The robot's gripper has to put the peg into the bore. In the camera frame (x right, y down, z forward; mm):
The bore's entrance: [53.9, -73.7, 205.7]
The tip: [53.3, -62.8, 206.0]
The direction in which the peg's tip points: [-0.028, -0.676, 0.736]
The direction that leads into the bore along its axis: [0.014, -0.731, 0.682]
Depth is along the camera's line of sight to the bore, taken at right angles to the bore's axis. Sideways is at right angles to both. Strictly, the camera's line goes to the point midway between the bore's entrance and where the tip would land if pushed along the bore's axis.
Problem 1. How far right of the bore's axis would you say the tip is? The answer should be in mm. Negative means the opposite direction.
-4

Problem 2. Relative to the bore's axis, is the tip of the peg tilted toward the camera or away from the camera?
Away

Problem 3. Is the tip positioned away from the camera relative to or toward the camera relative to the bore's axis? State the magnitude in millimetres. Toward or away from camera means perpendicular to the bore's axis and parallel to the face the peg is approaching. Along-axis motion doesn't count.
7 mm away

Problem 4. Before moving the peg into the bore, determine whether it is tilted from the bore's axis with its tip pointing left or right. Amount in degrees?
4° left
